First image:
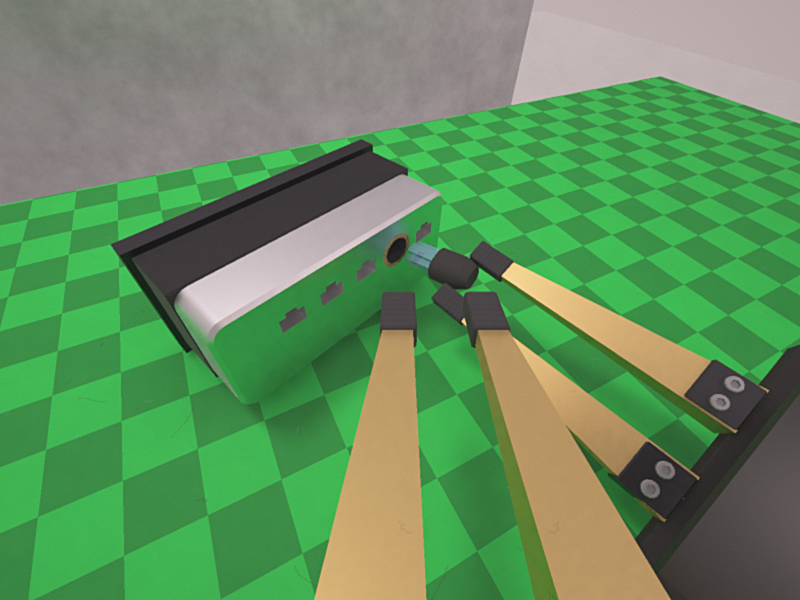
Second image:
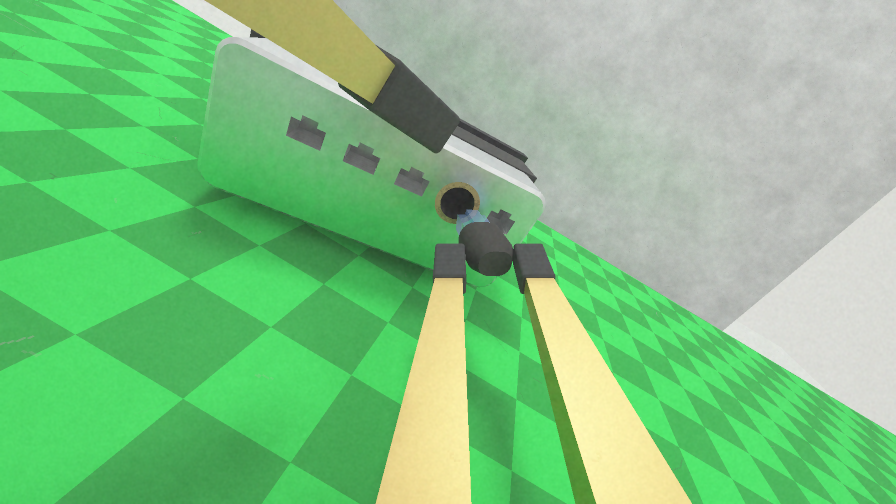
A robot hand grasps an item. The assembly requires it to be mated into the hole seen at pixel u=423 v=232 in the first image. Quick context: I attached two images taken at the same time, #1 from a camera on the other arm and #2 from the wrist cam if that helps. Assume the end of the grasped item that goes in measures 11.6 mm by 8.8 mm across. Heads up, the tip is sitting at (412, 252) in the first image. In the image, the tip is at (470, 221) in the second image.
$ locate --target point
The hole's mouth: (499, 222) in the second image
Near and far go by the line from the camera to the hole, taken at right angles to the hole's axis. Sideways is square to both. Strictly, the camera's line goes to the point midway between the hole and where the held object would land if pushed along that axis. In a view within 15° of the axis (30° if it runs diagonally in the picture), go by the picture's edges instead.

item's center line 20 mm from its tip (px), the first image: (445, 266)
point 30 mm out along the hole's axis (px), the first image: (470, 258)
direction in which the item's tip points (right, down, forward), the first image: [-0.78, -0.40, 0.48]
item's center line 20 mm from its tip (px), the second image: (483, 243)
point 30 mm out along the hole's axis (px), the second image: (515, 260)
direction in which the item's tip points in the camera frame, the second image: [-0.20, -0.47, 0.86]
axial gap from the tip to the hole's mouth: 4.2 mm
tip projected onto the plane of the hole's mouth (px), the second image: (468, 217)
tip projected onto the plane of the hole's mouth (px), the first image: (406, 249)

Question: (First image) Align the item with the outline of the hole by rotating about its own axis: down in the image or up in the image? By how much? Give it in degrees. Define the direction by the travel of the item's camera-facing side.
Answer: 21 degrees up

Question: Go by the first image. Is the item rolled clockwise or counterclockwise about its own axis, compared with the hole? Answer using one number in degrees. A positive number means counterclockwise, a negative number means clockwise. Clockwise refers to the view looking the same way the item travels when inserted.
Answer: 21

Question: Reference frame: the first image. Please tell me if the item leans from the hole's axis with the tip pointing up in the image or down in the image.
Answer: down

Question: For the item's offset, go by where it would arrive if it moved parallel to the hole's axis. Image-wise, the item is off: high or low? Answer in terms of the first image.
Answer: Low

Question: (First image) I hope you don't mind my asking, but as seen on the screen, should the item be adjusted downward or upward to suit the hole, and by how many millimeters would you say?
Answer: Upward, 11.9 mm

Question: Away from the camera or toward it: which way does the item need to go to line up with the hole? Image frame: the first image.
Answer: away

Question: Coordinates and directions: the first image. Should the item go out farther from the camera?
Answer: Yes
